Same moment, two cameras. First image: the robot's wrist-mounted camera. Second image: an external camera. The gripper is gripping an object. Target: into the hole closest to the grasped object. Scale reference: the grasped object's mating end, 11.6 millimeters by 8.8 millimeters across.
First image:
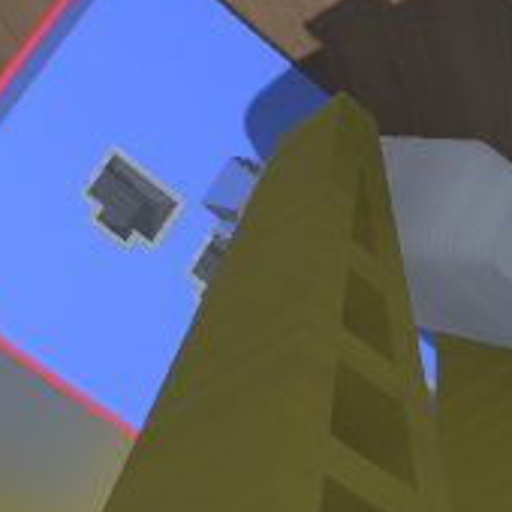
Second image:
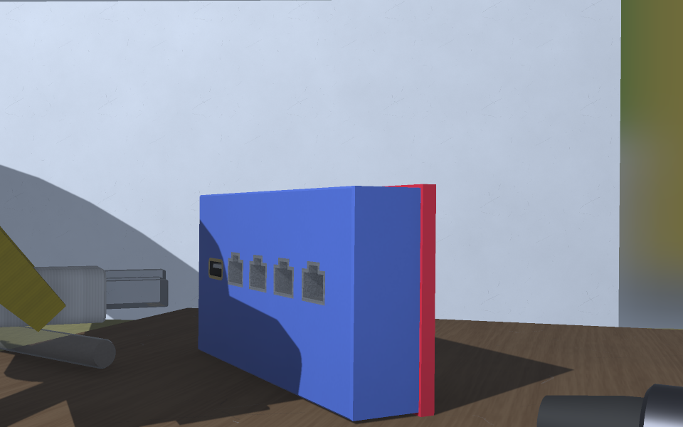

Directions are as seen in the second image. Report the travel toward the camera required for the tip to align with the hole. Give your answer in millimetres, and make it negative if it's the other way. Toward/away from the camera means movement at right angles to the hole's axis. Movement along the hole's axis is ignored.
-0.1
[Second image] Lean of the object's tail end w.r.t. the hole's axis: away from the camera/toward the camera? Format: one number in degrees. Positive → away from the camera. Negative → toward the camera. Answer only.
6
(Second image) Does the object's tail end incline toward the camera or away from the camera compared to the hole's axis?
away
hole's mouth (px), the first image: (132, 198)
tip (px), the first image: (249, 208)
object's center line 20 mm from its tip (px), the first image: (345, 224)
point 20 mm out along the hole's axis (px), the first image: (182, 202)
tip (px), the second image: (164, 291)
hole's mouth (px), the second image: (313, 286)
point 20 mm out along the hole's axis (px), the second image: (245, 288)
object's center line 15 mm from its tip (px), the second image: (102, 293)
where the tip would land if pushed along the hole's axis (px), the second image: (313, 285)
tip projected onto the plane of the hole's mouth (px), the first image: (131, 199)
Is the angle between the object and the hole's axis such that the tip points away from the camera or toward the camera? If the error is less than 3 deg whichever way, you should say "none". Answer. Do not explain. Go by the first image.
toward
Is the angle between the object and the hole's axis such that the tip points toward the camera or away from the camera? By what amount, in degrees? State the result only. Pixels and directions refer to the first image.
toward, 5 deg
